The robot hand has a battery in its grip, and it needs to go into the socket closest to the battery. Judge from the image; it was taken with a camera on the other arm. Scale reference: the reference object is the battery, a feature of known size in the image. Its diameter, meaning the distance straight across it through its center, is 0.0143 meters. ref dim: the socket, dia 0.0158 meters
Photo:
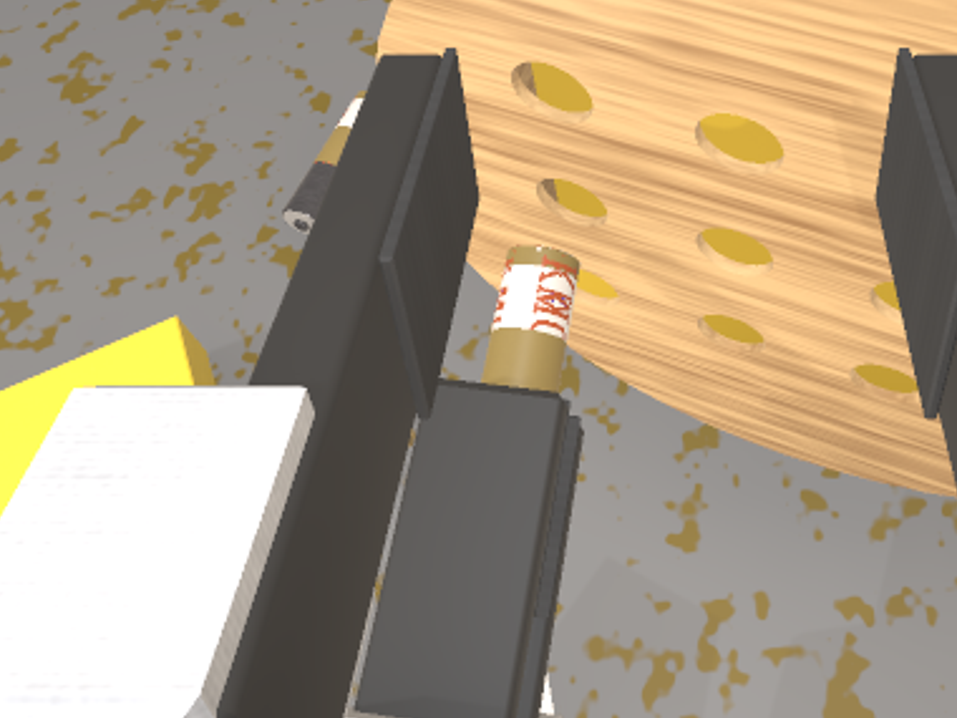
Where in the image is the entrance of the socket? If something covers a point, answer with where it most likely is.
(571, 203)
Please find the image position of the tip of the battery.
(544, 256)
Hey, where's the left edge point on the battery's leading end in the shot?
(508, 249)
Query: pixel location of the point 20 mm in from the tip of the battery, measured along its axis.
(525, 358)
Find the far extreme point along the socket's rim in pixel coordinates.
(563, 219)
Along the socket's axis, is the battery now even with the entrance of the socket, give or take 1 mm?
No
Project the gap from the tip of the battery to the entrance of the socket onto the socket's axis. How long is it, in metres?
0.0132 m
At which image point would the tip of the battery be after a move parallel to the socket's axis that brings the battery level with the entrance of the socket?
(571, 203)
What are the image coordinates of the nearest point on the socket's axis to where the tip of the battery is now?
(544, 256)
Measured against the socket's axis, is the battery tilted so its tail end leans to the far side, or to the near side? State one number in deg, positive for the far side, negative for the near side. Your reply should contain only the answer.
7
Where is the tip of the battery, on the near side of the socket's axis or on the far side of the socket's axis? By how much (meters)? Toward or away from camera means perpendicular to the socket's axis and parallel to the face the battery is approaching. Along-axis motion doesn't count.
Far side, 0.0001 m
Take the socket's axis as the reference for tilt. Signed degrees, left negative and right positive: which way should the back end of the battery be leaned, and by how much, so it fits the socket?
-16°
